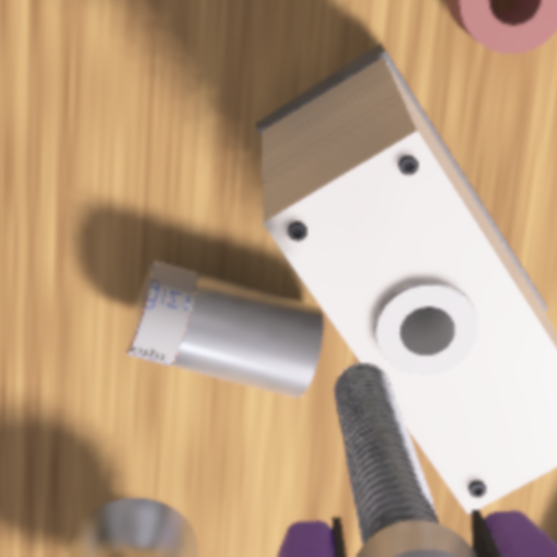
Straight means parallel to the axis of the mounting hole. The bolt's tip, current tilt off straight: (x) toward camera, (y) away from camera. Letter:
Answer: y
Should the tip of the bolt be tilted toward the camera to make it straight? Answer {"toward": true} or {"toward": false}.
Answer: {"toward": true}
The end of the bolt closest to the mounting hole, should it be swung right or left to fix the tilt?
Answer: It should be swung right.
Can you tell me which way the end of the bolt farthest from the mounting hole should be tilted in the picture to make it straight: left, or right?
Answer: Left
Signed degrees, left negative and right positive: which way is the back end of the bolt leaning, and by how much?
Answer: +3.1°
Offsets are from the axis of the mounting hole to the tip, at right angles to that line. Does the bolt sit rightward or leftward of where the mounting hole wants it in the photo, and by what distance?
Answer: Leftward, 16.2 mm
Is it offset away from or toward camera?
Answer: Toward
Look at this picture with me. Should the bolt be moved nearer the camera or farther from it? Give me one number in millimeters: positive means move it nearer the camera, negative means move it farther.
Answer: -5.5 mm
